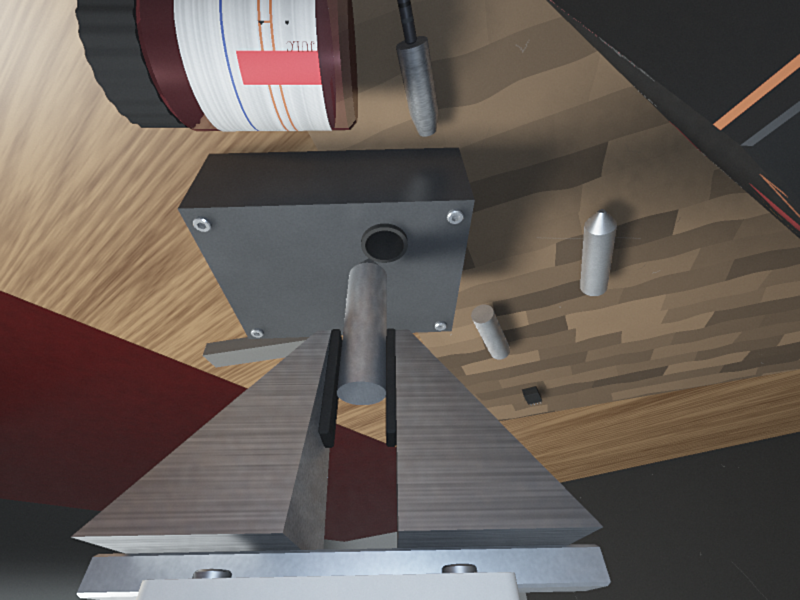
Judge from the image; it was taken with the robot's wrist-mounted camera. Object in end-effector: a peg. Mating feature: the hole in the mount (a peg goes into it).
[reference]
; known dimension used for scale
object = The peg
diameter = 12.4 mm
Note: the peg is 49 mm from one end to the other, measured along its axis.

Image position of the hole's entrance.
(384, 245)
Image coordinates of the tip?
(369, 261)
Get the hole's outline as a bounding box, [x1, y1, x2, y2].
[365, 230, 403, 260]
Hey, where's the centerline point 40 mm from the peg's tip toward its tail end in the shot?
(363, 361)
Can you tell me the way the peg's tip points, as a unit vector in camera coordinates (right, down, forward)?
[-0.02, -0.74, 0.67]
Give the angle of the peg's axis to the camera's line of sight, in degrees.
42°
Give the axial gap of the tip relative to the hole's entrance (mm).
2.7 mm
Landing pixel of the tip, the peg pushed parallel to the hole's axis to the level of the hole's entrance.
(369, 255)
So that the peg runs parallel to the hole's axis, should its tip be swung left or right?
left
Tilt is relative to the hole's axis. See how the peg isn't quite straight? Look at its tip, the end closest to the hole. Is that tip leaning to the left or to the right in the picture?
Right
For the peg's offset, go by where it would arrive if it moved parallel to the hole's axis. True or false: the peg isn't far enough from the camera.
False
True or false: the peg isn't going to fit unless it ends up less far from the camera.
True
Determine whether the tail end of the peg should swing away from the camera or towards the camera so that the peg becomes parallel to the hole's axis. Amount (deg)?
away, 1°
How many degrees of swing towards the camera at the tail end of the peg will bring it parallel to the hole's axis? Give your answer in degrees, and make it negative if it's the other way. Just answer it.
-1
